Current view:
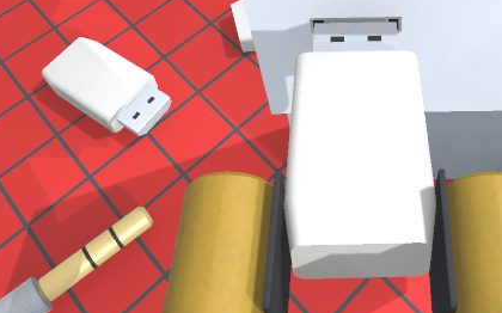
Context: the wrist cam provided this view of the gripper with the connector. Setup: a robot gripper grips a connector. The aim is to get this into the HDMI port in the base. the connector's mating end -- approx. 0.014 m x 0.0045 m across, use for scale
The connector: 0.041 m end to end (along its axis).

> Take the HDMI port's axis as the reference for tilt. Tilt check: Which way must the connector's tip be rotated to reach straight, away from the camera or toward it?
The tip must be rotated 11° toward the camera.
